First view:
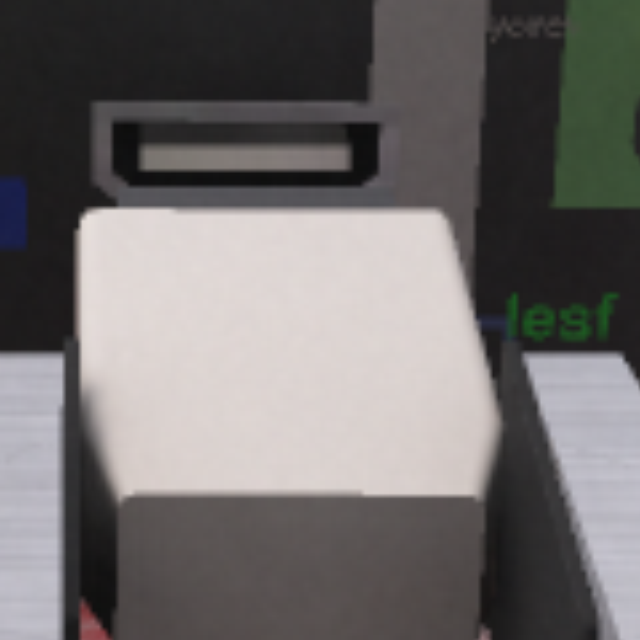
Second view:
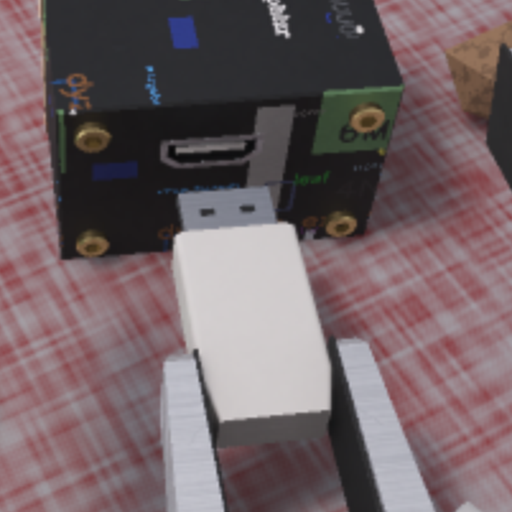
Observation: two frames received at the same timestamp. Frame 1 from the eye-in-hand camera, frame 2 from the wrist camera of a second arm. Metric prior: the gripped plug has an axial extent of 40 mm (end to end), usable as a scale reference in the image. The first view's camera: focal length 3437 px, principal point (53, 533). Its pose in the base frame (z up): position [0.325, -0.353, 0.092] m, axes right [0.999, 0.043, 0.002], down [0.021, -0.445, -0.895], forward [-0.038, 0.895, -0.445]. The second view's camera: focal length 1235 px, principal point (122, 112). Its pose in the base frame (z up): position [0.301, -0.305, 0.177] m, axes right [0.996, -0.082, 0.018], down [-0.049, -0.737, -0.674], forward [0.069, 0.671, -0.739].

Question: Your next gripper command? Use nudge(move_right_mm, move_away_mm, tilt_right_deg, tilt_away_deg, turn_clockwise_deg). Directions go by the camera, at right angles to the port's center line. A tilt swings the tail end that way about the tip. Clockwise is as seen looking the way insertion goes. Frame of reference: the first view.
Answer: nudge(-0.1, 0.1, 0, 0, 0)
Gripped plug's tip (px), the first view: (253, 226)
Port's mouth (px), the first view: (245, 163)
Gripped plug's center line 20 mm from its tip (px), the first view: (273, 384)
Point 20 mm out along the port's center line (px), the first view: (260, 307)
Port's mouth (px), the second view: (211, 151)
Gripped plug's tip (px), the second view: (221, 197)
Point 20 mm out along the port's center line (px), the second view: (232, 253)
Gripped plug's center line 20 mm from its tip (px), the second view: (245, 306)
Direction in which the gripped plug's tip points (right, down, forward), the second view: [-0.12, -0.73, 0.67]
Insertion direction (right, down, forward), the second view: [-0.11, -0.74, 0.67]
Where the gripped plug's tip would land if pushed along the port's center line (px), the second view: (211, 151)
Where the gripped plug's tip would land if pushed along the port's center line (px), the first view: (246, 162)
